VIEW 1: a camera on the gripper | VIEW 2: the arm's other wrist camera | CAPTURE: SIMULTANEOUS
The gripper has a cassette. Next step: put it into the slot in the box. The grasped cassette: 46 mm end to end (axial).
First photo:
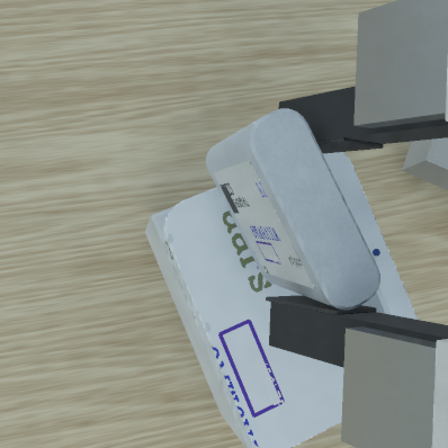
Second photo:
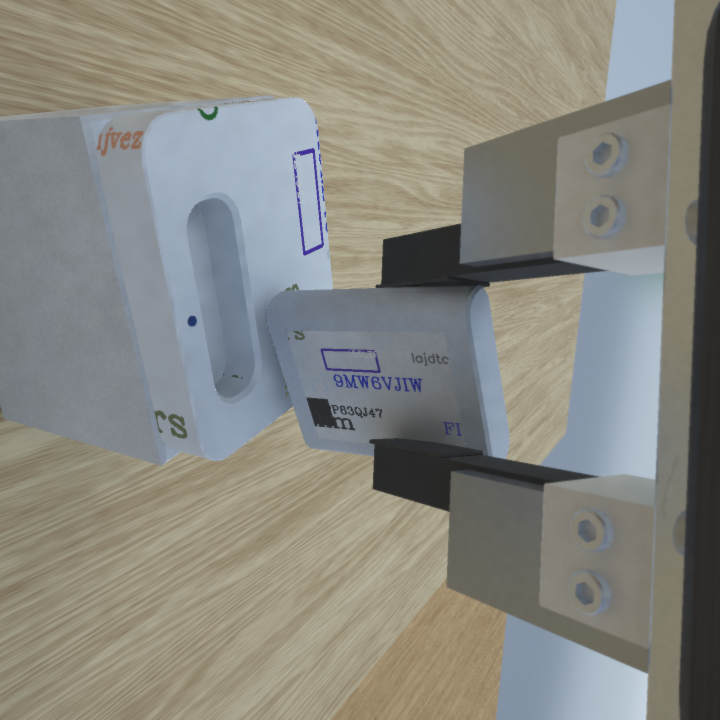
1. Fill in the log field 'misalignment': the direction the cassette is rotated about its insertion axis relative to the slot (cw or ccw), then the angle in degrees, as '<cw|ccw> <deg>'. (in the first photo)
ccw 6

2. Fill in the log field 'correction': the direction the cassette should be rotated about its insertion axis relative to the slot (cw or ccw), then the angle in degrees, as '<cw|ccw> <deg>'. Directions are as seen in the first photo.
cw 6

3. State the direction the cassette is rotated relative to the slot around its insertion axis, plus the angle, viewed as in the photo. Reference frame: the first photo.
counterclockwise, 6°

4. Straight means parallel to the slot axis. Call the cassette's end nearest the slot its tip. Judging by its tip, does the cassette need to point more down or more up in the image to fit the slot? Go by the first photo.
down

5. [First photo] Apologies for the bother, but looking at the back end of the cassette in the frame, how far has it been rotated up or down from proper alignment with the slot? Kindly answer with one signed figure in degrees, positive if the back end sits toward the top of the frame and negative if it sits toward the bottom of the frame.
-7°

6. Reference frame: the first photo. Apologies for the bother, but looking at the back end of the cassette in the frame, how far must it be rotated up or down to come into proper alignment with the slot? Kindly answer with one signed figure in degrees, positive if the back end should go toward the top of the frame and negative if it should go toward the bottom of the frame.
+7°

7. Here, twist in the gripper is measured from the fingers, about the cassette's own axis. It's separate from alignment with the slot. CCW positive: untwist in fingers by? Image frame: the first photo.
-30°

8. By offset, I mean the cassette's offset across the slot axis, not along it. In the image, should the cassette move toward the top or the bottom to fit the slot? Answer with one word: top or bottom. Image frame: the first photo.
bottom

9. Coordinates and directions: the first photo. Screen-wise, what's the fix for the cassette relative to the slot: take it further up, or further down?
Take it further down on the screen.

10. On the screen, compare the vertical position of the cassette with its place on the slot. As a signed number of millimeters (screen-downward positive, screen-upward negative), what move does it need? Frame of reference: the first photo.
+19.3 mm

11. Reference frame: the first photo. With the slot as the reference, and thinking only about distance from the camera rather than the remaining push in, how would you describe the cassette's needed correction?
Further from the camera

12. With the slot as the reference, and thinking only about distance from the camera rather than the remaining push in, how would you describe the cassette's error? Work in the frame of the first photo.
Closer to the camera than the target

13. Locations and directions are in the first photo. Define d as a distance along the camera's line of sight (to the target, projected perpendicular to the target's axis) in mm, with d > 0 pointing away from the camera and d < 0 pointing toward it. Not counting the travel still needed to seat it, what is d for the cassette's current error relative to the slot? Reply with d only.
-19.4
